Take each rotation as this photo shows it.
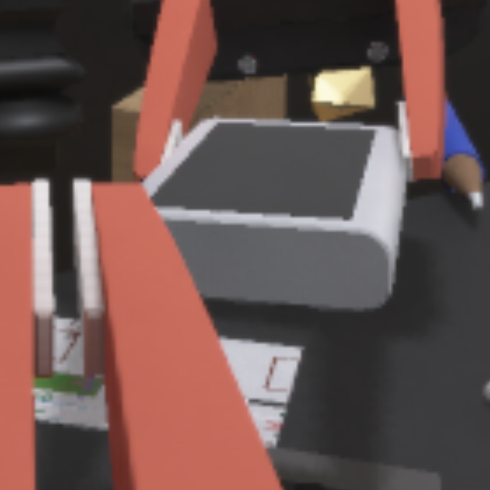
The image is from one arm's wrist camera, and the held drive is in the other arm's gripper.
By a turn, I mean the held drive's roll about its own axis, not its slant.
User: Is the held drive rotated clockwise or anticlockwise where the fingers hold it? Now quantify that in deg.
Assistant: 7° clockwise
